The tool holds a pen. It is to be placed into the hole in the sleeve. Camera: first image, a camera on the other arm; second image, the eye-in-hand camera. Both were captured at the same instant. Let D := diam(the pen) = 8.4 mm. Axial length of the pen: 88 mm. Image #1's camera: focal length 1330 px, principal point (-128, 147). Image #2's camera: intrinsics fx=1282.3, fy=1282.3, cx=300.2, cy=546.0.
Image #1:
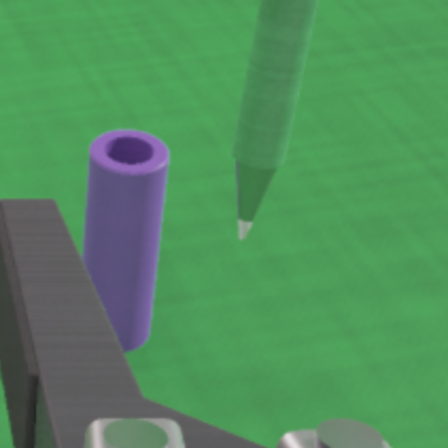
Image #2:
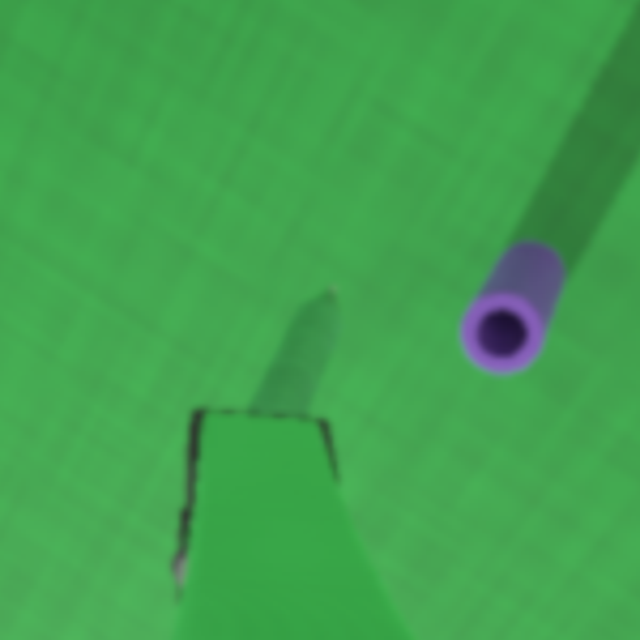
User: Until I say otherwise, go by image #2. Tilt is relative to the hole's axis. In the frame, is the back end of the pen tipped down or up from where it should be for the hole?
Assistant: down
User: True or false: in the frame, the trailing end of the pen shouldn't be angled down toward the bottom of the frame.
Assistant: True
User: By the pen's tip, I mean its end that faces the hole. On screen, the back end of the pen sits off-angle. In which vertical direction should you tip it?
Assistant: Up
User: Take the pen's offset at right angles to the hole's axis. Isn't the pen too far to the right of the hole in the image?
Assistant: No
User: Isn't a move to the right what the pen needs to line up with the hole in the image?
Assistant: Yes
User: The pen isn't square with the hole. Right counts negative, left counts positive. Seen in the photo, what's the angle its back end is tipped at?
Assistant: -3°
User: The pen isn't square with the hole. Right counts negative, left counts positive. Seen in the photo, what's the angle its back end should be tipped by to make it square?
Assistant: 3°
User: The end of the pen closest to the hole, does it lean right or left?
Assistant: It leans left.
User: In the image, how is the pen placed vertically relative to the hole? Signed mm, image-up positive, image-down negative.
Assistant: +6.3 mm
